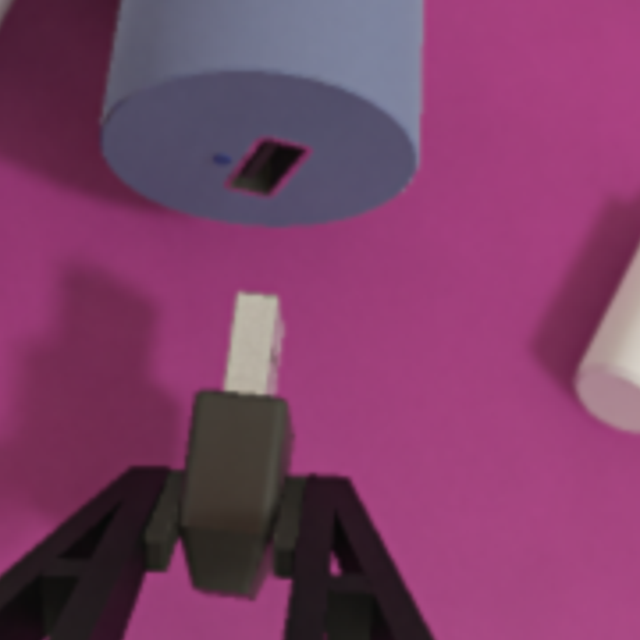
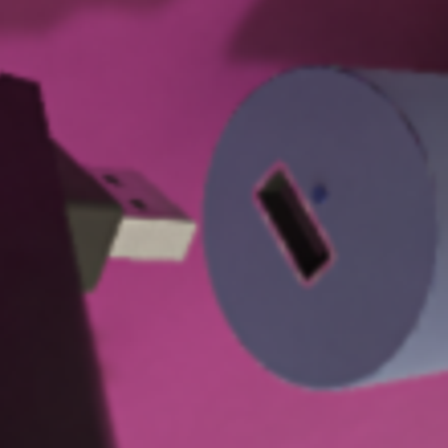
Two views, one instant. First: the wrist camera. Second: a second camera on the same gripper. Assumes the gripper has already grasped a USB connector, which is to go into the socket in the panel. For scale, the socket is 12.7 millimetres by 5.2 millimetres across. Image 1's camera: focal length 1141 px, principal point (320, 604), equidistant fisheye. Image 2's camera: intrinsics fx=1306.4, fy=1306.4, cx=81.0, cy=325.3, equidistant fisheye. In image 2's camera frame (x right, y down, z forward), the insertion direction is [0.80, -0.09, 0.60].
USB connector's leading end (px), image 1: (261, 310)
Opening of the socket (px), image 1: (266, 168)
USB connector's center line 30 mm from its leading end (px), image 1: (227, 569)
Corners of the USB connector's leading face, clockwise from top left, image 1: (237, 291), (278, 295), (283, 327), (246, 324)
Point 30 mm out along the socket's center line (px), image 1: (246, 411)
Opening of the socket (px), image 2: (293, 224)
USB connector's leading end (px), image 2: (160, 214)
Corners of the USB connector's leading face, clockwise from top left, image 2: (138, 169), (198, 223), (183, 261), (125, 205)
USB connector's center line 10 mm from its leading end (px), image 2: (84, 208)
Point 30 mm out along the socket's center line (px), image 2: (81, 235)
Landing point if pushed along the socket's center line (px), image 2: (269, 209)
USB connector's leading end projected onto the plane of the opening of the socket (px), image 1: (271, 185)

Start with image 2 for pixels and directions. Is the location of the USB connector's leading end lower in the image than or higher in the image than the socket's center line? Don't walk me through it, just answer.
Higher

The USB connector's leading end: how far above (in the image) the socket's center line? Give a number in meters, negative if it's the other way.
0.0018

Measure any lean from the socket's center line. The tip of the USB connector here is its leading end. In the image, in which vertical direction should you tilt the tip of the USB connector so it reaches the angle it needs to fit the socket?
Up

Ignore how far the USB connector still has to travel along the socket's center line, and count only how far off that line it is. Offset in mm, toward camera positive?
-3.7 mm

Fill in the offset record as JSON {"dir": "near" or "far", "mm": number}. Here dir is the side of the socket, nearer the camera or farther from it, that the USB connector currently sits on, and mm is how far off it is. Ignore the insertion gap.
{"dir": "far", "mm": 3.7}

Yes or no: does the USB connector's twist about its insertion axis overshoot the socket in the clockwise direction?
No

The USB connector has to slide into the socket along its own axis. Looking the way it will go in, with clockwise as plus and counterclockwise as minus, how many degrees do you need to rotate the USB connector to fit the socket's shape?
+23°

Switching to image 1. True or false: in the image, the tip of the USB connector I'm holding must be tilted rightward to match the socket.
False

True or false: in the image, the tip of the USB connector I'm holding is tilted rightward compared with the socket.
True
